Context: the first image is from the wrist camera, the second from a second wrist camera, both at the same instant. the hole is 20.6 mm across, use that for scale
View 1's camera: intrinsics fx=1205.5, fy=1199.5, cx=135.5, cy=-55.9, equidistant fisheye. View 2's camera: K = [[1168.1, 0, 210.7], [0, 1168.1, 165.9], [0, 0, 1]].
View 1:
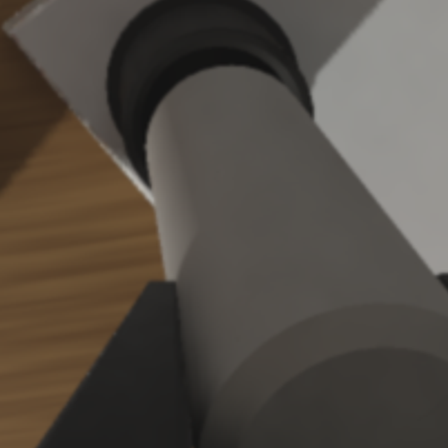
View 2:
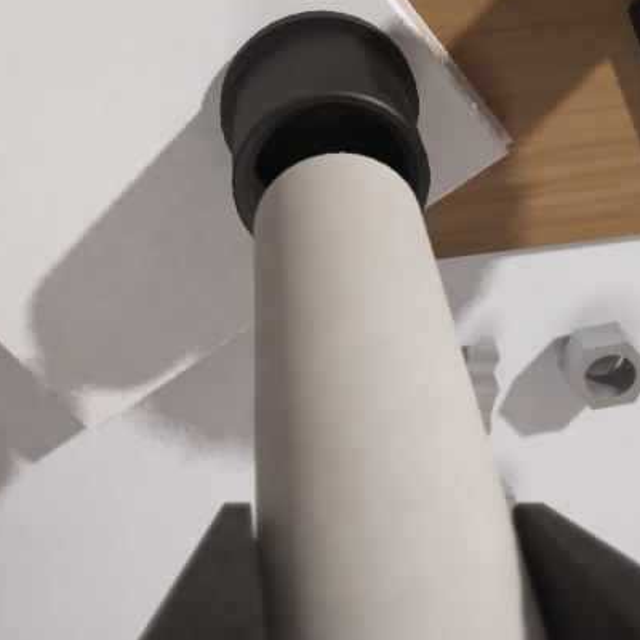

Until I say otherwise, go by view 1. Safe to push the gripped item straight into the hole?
Yes. It's lined up and straight, so slide it straight in.
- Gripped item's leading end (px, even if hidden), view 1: (227, 142)
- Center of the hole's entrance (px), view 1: (218, 123)
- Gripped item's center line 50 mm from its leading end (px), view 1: (289, 284)
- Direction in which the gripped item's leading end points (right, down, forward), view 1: [-0.03, -0.08, 1.00]
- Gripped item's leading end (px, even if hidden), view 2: (336, 222)
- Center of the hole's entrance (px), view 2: (331, 184)
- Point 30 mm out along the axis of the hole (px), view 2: (350, 303)
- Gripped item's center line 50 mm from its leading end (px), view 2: (376, 495)
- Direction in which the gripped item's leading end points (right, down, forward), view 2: [0.03, -0.41, 0.91]
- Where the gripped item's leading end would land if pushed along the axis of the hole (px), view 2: (330, 185)
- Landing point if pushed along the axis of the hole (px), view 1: (219, 123)
